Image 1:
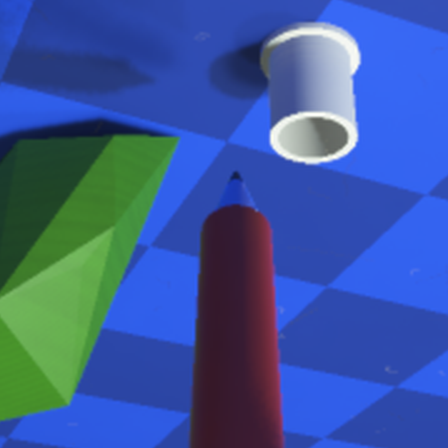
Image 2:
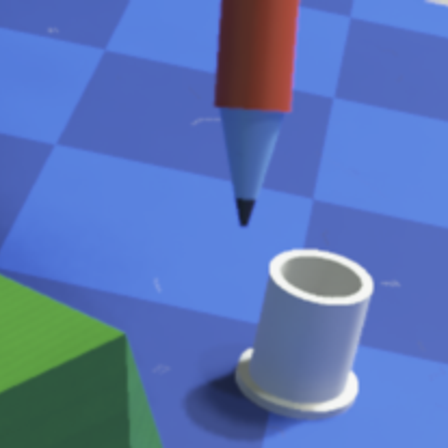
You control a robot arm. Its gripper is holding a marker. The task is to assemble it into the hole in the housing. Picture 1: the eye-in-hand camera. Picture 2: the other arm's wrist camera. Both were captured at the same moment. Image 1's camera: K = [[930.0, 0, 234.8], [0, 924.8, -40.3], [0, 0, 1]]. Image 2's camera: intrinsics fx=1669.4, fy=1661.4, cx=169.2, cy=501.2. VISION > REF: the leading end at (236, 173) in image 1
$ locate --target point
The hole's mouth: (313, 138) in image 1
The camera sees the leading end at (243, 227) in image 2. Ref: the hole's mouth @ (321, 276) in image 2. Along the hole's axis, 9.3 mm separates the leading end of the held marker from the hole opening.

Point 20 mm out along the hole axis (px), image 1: (317, 223)
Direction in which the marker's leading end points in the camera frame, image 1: [0.00, -0.35, 0.94]
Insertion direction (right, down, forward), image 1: [0.02, -0.69, 0.72]
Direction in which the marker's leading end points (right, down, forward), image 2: [-0.06, 0.97, 0.25]
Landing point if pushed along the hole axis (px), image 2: (234, 274)
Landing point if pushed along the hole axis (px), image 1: (236, 135)
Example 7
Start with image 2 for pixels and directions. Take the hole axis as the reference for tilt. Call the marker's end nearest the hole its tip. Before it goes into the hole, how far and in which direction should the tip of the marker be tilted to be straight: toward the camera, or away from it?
22° away from the camera
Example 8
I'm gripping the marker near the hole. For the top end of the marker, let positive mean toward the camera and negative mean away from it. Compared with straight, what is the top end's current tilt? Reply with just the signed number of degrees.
-22
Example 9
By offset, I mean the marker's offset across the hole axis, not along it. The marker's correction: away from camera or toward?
Away from the camera.
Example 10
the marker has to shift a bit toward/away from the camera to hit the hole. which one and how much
away, 6.0 mm
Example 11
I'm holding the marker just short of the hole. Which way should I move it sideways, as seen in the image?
Right.
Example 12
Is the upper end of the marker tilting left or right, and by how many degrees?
Left, 8 degrees
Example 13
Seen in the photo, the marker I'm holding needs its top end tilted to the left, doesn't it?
No
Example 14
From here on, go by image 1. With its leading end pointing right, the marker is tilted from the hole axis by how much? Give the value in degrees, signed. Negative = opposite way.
-2
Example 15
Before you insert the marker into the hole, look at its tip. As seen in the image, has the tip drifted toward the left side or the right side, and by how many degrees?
The left side, 2 degrees
